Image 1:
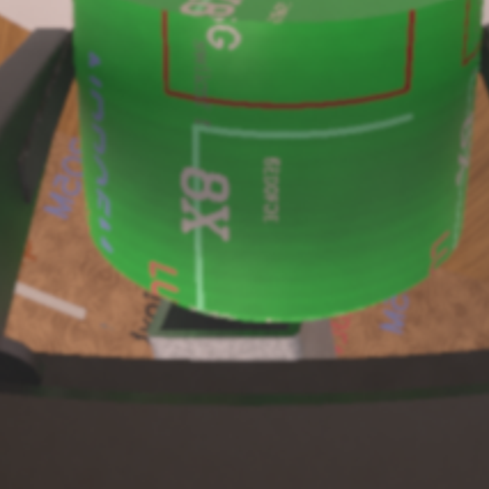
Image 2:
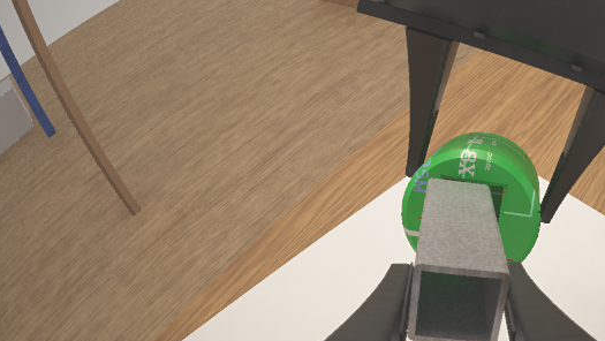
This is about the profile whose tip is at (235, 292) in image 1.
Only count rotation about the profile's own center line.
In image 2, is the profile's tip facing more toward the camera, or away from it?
away
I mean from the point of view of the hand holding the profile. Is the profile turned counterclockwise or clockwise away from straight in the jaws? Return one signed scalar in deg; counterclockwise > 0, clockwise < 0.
-8
